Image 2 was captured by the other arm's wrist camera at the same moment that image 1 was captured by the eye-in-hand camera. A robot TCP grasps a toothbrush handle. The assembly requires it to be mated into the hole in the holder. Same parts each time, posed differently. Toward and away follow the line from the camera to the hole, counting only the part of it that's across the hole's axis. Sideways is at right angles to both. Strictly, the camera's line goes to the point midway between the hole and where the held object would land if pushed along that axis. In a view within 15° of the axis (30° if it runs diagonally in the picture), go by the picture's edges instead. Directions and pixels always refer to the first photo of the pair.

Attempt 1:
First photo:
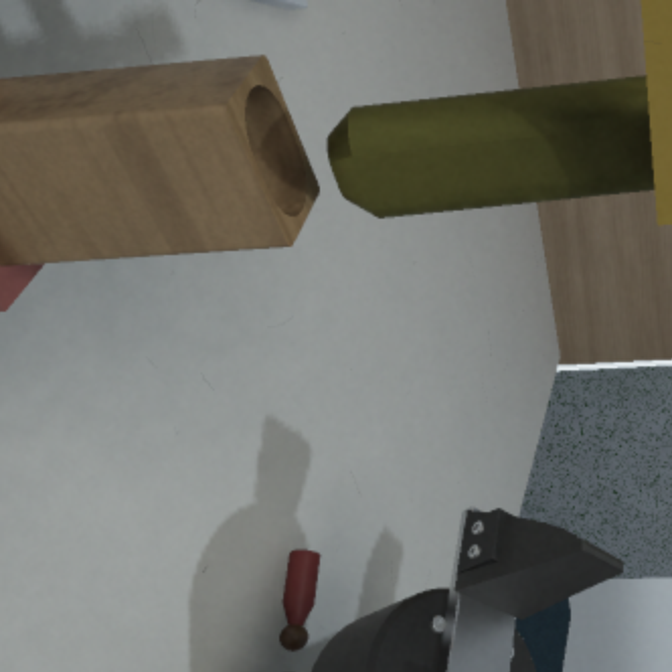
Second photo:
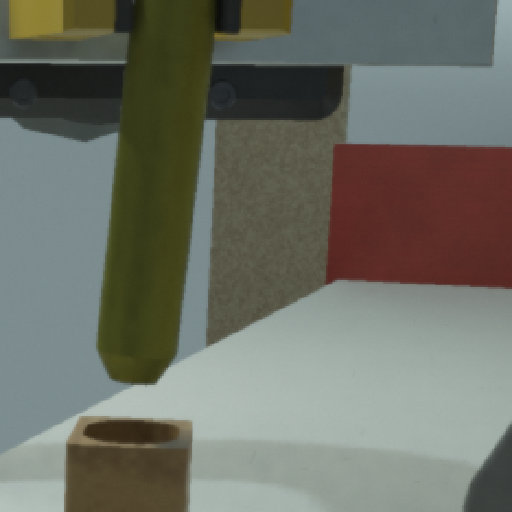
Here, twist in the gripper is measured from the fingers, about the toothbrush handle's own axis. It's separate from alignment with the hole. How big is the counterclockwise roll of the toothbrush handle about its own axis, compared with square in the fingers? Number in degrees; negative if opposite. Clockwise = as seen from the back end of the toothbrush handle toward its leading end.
-8

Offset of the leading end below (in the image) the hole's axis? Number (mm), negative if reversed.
+2.4

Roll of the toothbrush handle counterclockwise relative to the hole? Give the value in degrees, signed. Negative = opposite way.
+1

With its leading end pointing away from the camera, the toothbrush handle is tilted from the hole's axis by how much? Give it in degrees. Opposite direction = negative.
-4

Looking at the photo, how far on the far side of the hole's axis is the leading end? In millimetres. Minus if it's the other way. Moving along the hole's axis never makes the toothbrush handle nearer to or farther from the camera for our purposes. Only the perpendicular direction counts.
+1.4

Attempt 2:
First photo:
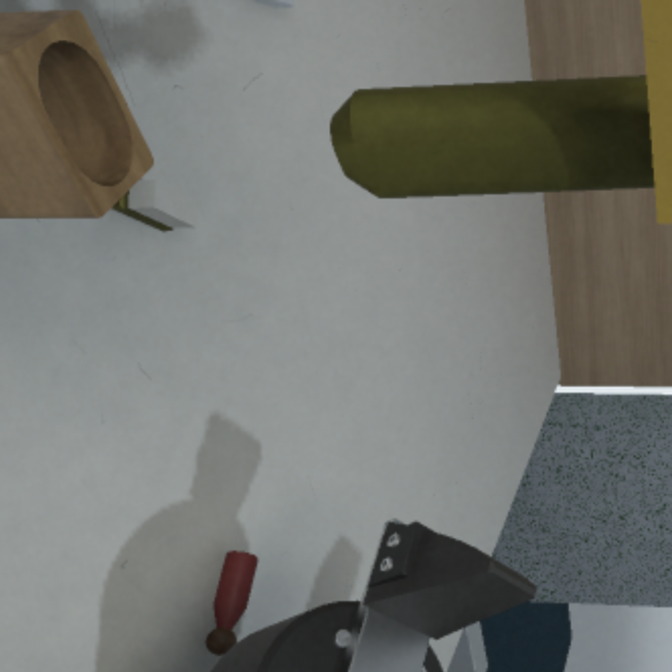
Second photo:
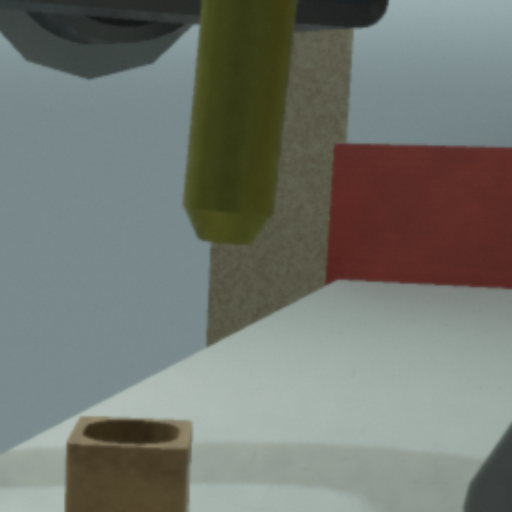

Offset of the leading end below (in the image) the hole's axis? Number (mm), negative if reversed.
+4.4

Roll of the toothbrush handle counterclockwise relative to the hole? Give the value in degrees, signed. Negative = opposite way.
+10

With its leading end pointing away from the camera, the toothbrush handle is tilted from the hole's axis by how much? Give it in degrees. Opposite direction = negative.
-3

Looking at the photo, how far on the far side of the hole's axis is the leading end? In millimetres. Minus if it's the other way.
+14.4

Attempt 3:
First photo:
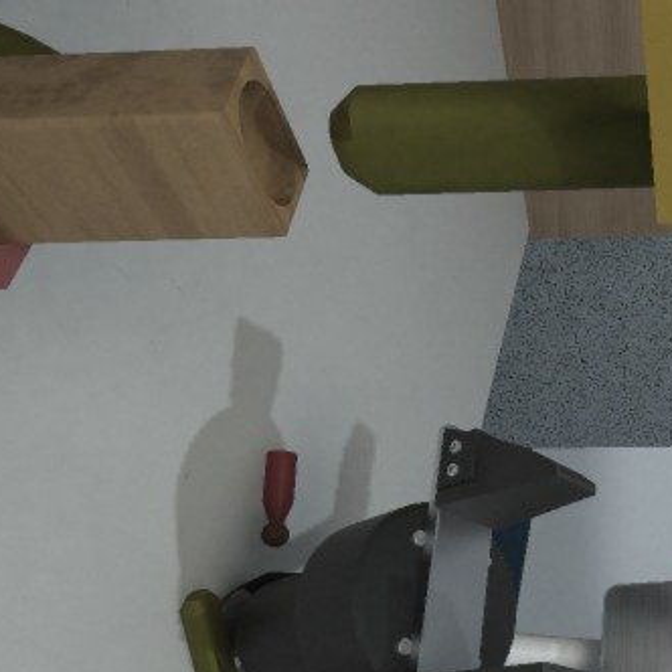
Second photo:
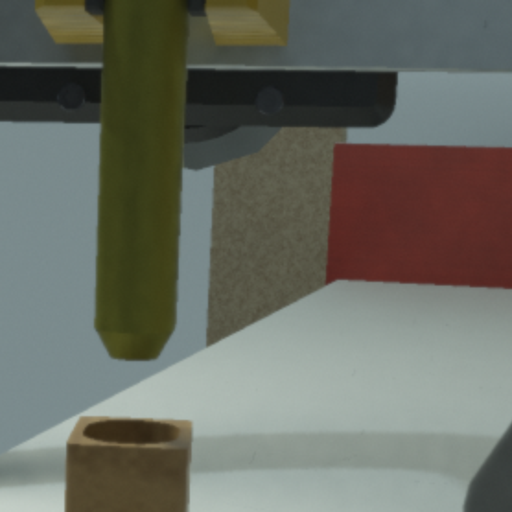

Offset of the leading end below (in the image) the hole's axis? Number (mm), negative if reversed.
0.0

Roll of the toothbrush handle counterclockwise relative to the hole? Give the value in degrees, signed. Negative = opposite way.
0

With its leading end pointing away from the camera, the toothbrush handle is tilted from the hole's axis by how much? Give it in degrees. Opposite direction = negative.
0

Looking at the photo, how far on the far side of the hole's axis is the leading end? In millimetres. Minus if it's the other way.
0.0

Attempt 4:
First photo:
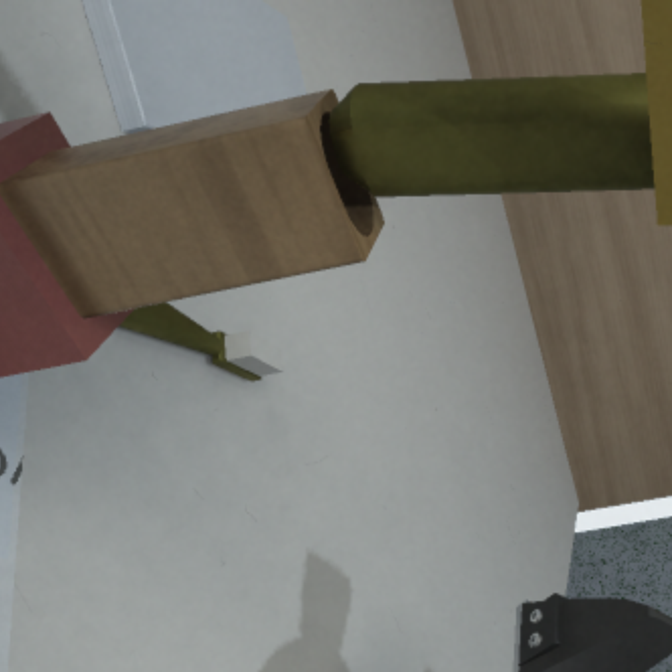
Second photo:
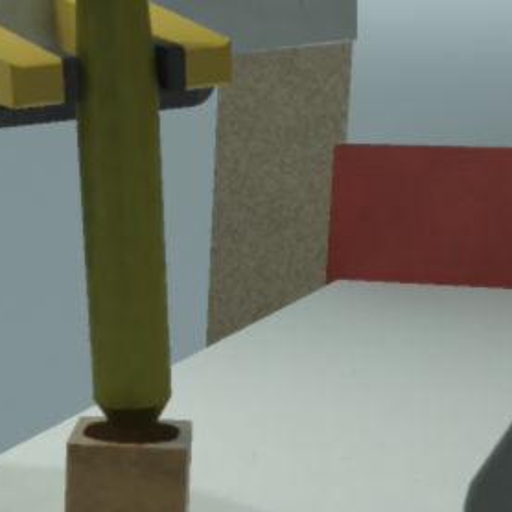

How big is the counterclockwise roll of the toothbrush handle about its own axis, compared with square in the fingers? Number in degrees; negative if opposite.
-14

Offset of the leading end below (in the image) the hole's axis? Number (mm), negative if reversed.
-4.3

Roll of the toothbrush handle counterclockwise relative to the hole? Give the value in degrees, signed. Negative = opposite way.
+6

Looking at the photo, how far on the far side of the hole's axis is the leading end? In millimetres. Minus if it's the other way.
-1.2

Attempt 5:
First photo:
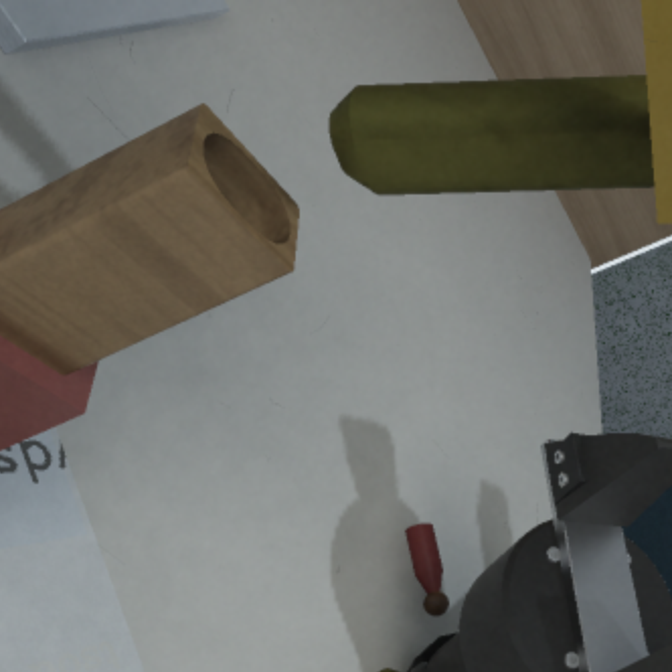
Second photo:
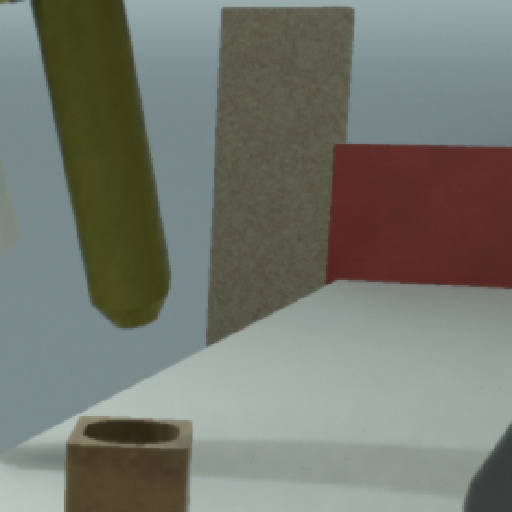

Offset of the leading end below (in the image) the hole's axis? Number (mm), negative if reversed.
-0.2

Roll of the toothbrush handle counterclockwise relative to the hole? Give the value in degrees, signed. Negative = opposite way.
0

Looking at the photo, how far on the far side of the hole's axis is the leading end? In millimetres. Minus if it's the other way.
-0.1

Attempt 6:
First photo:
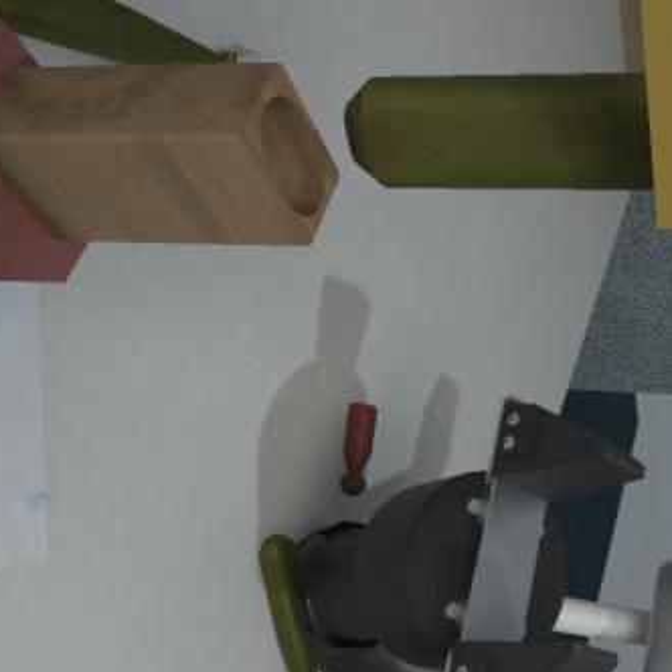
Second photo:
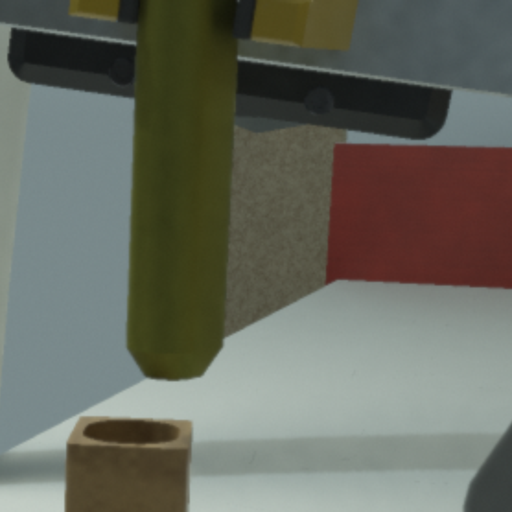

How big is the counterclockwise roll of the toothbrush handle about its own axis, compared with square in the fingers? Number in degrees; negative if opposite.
-26

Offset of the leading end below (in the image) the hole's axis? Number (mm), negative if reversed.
-3.3

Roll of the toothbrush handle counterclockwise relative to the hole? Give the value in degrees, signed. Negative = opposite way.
-29

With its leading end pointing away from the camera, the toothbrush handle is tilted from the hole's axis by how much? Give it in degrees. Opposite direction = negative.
0

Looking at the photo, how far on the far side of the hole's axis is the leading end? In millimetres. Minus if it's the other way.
+4.3
